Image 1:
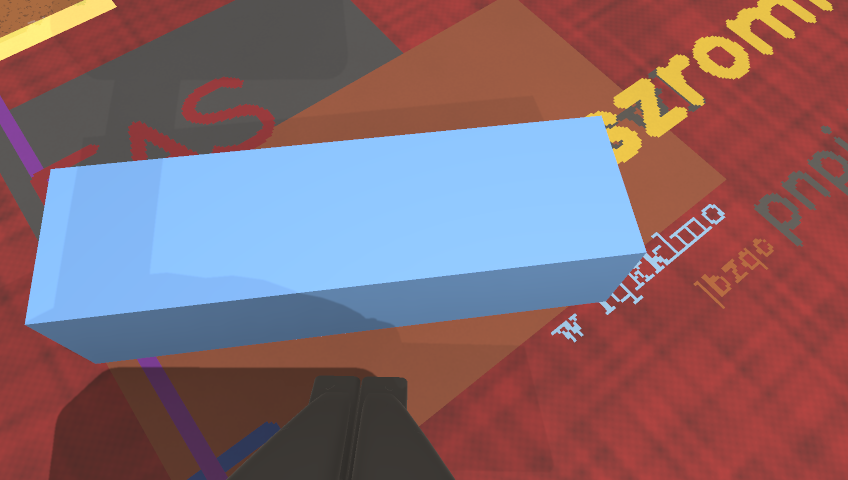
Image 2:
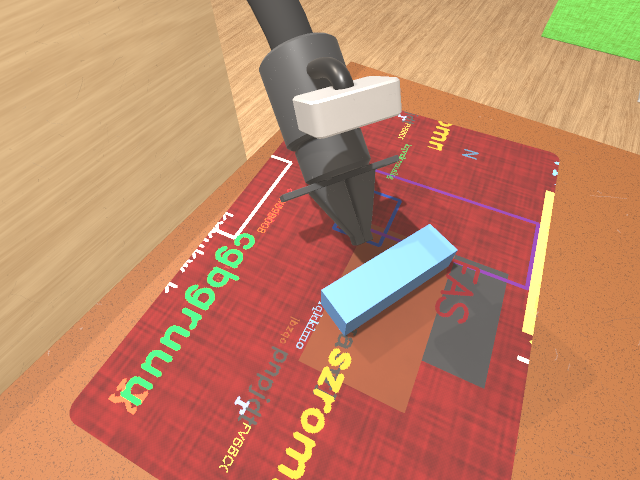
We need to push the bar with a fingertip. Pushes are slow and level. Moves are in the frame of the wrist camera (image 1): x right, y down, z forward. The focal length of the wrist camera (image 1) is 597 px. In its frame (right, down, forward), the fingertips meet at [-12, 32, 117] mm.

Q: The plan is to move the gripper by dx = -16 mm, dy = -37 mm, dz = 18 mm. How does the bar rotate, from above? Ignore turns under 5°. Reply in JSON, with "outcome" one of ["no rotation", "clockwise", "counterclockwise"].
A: {"outcome": "clockwise"}
